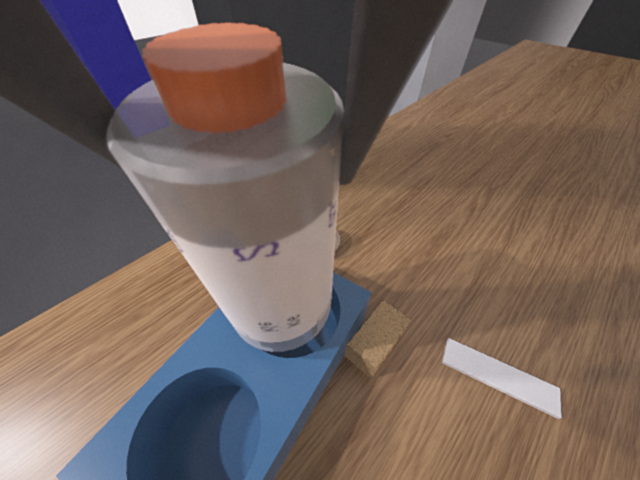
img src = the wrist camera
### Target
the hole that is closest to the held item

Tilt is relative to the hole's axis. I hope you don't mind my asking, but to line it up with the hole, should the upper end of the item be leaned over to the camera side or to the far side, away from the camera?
Far side
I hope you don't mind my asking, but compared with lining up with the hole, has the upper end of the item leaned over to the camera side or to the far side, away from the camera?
Camera side
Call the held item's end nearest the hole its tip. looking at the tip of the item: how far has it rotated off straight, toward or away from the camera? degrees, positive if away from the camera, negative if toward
+3°
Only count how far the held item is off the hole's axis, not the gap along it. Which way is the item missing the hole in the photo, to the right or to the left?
It's missing it to the left.
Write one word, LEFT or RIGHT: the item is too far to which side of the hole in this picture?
LEFT
